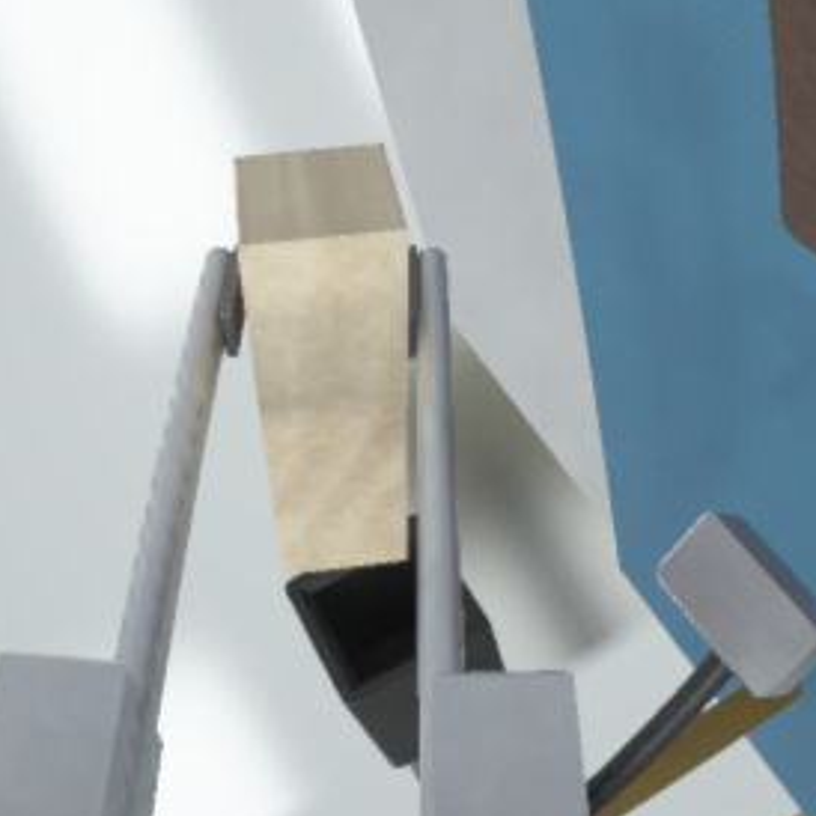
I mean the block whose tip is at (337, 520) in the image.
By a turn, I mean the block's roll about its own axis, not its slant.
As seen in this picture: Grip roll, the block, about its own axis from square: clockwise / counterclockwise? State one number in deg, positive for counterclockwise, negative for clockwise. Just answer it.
+10
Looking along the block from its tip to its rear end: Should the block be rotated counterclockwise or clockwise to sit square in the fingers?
counterclockwise
